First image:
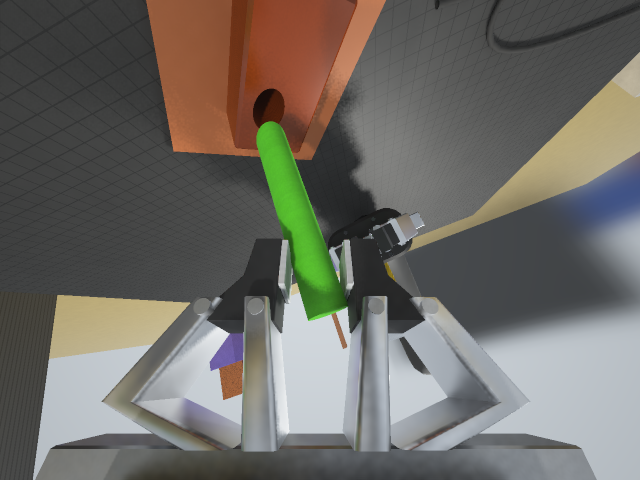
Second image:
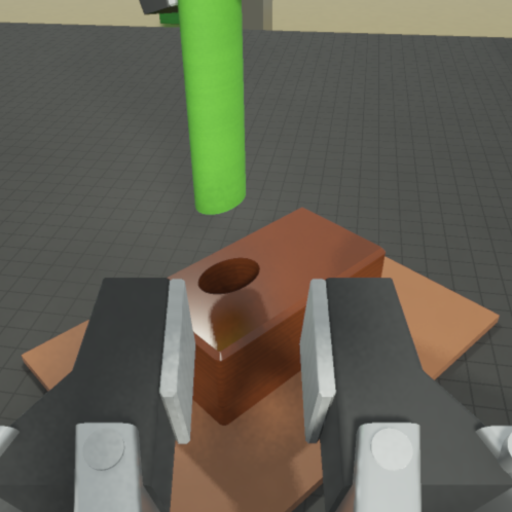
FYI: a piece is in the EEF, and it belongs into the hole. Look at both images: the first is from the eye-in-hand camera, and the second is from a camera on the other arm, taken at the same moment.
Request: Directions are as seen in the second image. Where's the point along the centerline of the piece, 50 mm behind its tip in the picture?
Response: (213, 50)
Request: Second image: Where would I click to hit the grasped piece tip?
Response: (220, 198)
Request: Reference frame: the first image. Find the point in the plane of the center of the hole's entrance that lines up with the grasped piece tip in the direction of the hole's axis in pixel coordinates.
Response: (259, 104)
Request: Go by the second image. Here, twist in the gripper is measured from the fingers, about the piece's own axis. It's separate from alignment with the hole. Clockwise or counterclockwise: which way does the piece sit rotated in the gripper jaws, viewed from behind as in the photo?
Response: Clockwise
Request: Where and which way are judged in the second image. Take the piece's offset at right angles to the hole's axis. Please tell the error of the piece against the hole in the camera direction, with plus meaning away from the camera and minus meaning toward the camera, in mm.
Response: +6.5 mm
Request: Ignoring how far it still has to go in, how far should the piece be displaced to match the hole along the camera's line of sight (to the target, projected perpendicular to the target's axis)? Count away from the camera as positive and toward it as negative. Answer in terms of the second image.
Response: -6.5 mm
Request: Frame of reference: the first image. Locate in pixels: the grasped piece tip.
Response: (271, 141)
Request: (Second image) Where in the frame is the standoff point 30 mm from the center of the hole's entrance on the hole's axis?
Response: (226, 205)
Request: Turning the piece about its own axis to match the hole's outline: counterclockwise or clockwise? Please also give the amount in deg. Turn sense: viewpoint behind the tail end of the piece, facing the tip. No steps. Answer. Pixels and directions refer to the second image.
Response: Clockwise, 17°
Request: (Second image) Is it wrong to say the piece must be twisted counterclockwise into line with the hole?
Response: Yes
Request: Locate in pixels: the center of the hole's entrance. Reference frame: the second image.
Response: (229, 275)
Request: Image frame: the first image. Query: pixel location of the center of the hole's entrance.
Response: (268, 111)
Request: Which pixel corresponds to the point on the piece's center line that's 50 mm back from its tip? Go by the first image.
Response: (298, 225)
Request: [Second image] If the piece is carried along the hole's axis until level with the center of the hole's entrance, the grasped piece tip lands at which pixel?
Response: (224, 265)
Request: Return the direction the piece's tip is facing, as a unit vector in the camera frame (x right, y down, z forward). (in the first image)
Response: [-0.31, -0.87, 0.38]
